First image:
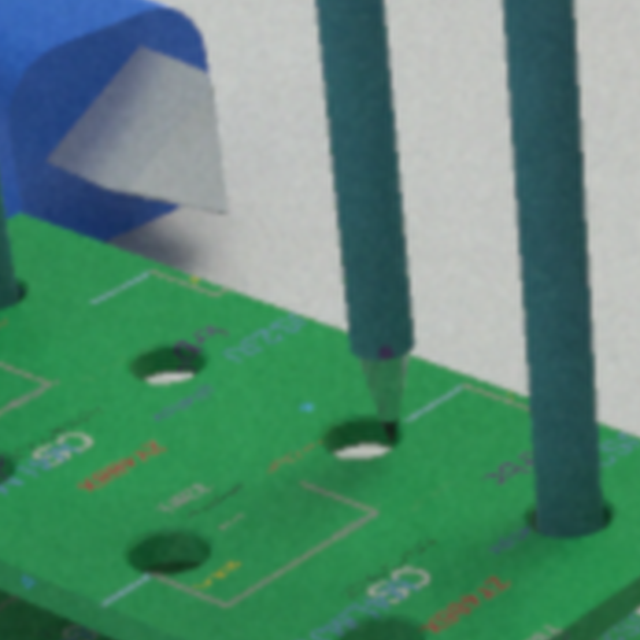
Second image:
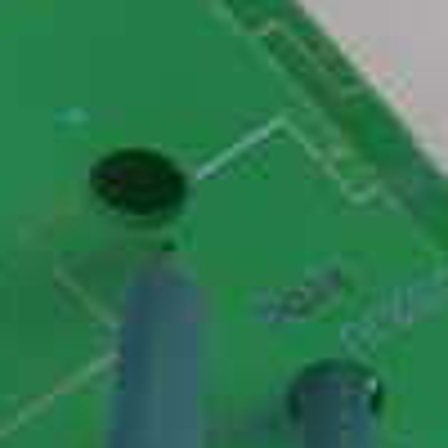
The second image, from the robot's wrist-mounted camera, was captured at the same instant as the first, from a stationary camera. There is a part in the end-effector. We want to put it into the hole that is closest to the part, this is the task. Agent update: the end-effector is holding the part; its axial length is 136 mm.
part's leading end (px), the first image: (391, 440)
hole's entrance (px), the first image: (361, 435)
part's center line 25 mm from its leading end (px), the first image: (375, 270)
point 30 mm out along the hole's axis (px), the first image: (341, 236)
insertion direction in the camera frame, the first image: [0.02, 0.81, 0.58]
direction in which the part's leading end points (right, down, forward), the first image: [0.03, 0.83, 0.55]
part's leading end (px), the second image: (168, 244)
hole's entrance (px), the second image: (136, 193)
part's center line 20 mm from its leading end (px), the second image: (161, 333)
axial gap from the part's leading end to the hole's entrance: 1.9 mm
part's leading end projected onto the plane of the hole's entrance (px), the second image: (168, 236)
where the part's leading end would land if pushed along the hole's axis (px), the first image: (392, 452)

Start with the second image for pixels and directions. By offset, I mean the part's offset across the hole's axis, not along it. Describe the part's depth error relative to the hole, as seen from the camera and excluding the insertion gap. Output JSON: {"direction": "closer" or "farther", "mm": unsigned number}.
{"direction": "farther", "mm": 5.4}

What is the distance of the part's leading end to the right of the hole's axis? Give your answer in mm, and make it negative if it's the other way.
4.0

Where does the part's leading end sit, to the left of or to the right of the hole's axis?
right

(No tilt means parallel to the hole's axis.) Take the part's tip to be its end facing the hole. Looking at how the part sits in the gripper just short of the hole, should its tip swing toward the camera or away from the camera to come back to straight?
Its tip should swing 2° toward the camera.

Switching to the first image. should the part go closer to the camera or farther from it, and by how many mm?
farther from the camera, 5.4 mm

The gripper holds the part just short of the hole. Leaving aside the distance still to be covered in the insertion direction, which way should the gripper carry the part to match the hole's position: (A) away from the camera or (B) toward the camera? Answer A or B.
A
